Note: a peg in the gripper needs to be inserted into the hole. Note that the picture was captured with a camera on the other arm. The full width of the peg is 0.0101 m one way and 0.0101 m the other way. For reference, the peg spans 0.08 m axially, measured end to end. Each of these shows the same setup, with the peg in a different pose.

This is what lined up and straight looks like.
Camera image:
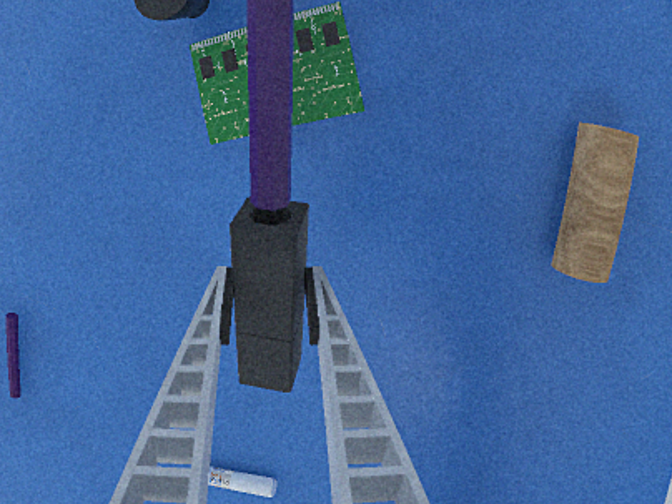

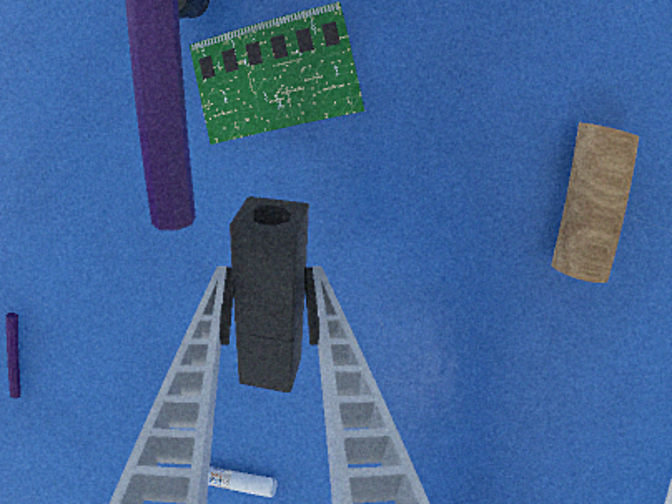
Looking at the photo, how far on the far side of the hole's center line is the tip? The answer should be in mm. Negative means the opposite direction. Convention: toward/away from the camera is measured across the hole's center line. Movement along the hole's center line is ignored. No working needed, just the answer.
-13
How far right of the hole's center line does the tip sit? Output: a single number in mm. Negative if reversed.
-25
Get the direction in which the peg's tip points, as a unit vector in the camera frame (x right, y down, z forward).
[0.02, 0.85, 0.52]
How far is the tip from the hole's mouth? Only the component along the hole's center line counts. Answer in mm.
7 mm

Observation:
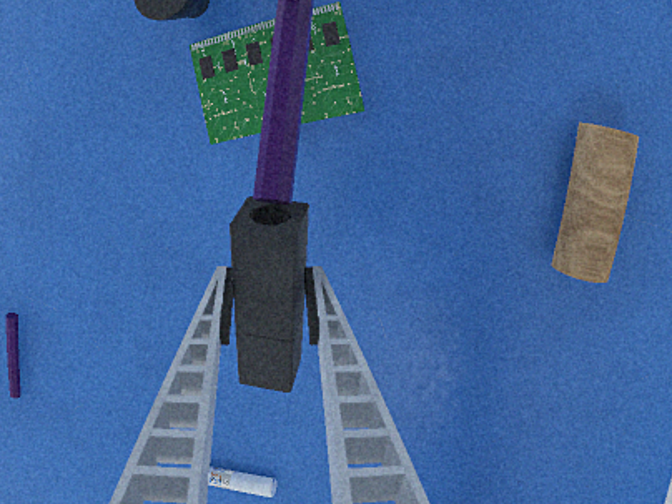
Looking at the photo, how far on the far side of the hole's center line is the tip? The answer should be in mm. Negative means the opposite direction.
2
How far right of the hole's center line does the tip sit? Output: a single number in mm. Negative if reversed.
0
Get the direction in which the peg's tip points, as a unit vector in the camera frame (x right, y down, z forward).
[-0.12, 0.99, 0.01]
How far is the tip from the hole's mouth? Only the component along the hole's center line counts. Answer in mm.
3 mm

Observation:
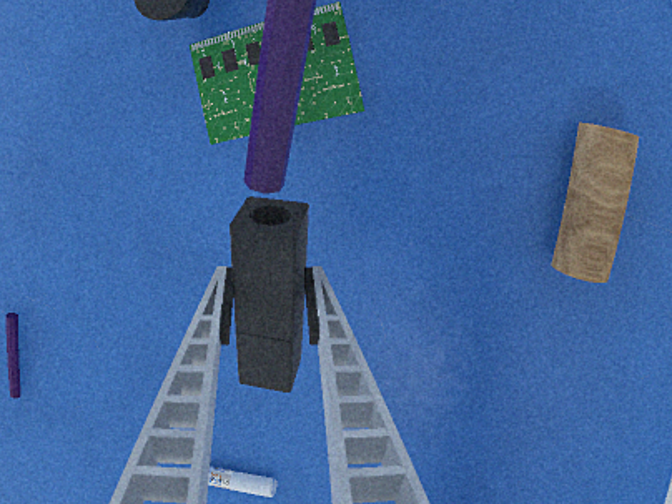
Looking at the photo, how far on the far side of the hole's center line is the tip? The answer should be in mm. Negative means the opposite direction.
1
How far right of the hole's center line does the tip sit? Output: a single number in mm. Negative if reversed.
-2
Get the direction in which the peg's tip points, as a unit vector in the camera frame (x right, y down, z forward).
[-0.13, 0.77, 0.62]
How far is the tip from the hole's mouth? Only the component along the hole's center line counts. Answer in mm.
9 mm

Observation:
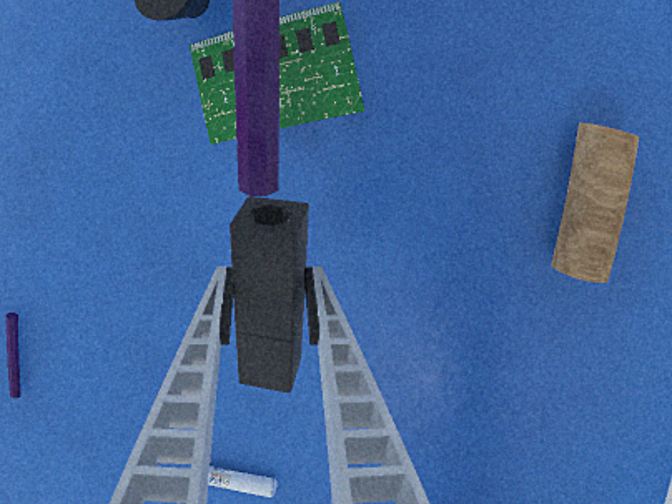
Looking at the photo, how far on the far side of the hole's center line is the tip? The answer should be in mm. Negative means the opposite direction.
-5
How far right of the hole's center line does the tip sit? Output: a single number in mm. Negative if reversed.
-3
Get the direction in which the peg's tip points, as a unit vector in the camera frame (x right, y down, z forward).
[0.00, 0.81, 0.59]
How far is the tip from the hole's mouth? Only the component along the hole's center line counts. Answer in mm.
11 mm
